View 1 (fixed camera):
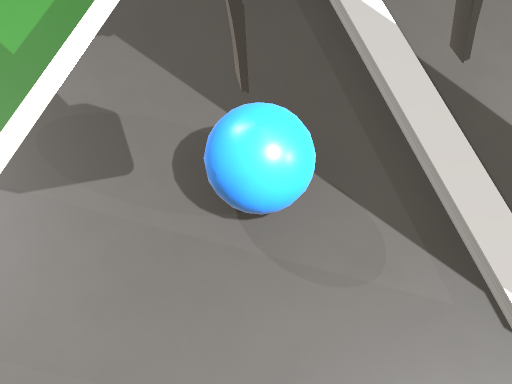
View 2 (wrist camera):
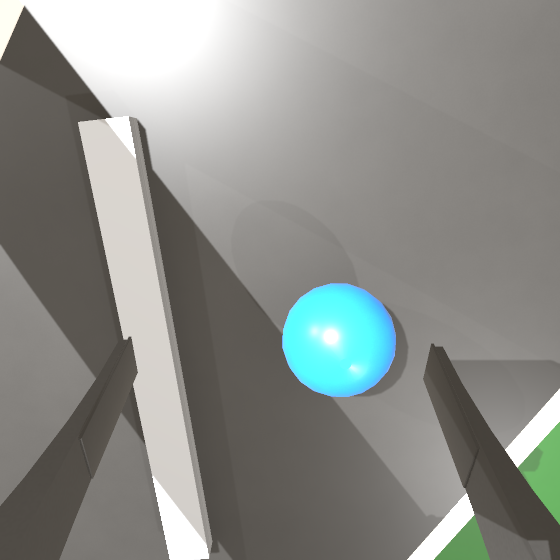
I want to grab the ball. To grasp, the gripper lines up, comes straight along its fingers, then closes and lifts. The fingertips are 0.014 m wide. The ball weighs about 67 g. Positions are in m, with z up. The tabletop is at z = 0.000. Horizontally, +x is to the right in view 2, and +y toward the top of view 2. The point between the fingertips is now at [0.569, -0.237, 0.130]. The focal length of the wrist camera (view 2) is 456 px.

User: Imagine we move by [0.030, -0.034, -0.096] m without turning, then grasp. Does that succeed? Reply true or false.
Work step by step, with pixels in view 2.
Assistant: Open fingertips: [255, 337] and [424, 341]
Their height above the table: 0.034 m
Way in: clear.
The fingers overlap it by 0.026 m from their tips.
Width at the pads: 0.058 m
Once gripped, the pads press on it about 10° from head-on.
Weight: about 67 g
Center of mass: [338, 339]
The pads can hold that.
Answer: true

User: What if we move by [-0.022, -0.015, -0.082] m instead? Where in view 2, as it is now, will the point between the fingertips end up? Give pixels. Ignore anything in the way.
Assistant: [236, 315]

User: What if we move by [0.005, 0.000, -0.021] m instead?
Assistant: [296, 332]

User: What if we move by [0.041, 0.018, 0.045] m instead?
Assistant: [486, 373]
